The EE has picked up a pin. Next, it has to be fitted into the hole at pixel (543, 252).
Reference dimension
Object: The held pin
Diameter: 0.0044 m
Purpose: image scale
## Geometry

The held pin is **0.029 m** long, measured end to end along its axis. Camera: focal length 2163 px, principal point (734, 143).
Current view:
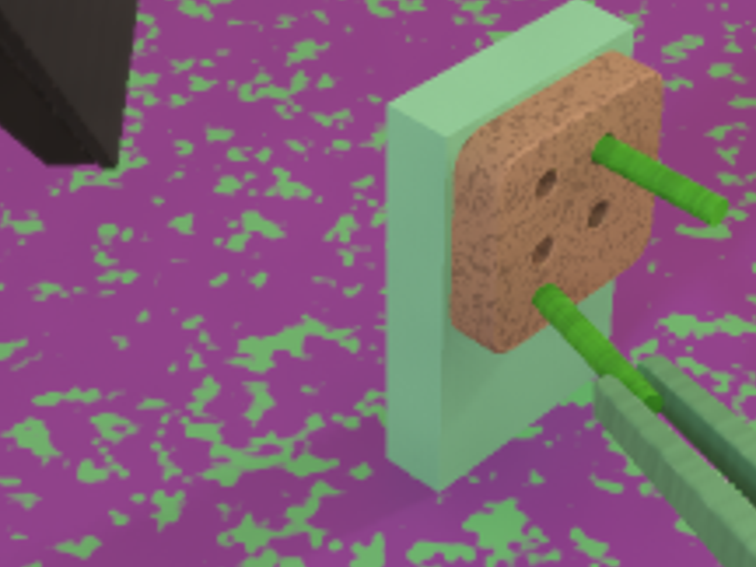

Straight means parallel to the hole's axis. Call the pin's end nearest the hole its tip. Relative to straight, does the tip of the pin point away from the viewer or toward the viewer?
away
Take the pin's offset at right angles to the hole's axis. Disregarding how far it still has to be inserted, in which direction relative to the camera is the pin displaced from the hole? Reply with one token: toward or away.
away
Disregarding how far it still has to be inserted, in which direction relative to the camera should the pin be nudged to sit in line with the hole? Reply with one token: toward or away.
toward
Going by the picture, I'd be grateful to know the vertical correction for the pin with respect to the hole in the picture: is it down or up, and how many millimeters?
Up, 5.3 mm
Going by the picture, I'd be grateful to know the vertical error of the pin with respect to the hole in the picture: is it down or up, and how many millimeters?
Down, 5.3 mm
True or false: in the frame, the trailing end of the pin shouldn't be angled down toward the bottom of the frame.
True
